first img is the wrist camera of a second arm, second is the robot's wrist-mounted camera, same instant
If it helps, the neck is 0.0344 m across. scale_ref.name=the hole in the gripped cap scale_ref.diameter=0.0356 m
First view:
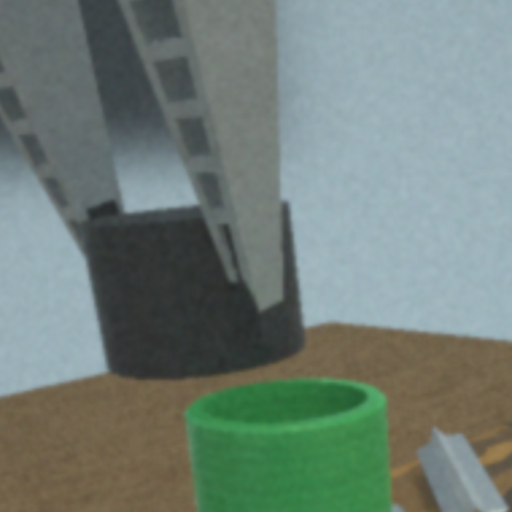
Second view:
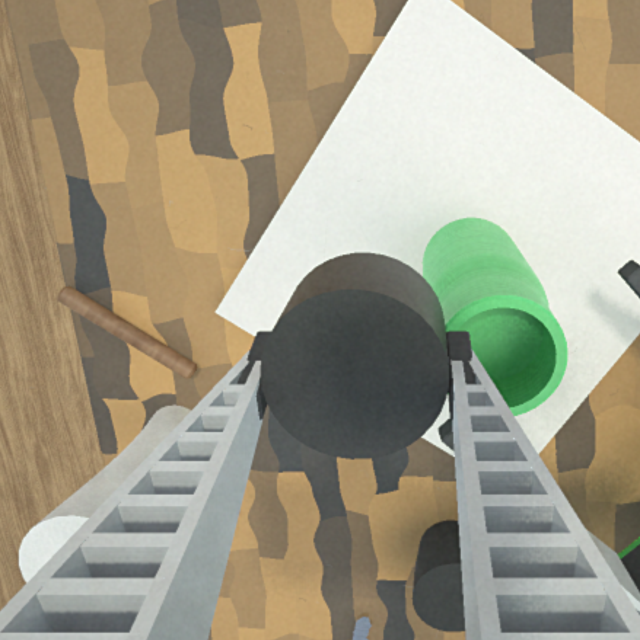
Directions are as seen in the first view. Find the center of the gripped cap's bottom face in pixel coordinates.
(208, 355)
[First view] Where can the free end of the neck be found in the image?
(286, 400)
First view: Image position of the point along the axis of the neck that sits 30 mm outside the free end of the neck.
(270, 218)
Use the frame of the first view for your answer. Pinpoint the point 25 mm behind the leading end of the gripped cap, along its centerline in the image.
(187, 226)
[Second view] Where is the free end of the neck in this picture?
(501, 359)
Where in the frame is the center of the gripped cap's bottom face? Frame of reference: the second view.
(365, 328)
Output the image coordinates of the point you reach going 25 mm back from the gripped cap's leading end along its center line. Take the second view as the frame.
(355, 373)
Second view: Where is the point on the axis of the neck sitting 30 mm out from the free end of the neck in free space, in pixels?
(519, 413)
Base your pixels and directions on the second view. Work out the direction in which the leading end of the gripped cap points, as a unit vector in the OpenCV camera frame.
[0.01, -0.34, 0.94]
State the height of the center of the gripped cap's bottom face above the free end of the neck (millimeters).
3 mm
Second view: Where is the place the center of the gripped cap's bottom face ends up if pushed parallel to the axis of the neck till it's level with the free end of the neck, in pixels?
(366, 325)
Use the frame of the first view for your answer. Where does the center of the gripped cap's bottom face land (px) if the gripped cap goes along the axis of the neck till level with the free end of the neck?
(209, 367)
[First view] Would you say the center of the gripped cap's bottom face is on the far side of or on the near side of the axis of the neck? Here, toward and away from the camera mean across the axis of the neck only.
far side
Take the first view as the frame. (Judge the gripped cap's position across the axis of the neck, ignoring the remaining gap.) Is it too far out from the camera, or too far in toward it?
Too far out from the camera, 33 mm.
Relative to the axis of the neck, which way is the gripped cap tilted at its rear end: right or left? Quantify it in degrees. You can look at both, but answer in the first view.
left, 2.2 deg
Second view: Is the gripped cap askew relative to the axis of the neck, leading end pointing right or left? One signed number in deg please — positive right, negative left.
+0.9
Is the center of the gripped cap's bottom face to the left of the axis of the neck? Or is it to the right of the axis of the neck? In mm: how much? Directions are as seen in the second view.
left, 34 mm
